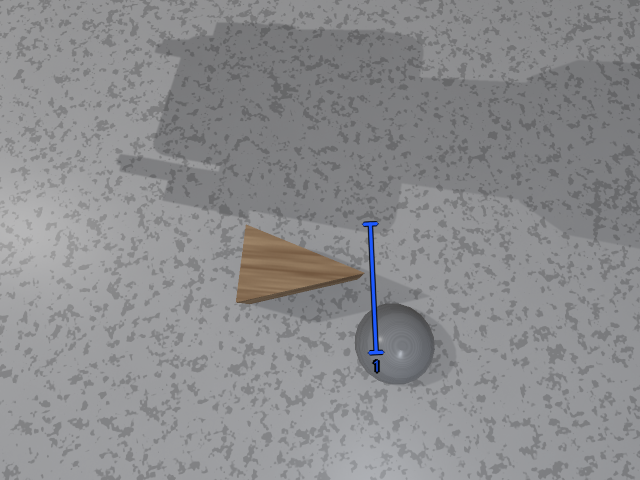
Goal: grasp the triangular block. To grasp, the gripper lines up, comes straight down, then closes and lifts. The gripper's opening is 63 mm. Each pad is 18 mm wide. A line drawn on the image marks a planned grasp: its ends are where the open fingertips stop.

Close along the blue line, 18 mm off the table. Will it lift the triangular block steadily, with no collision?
No.
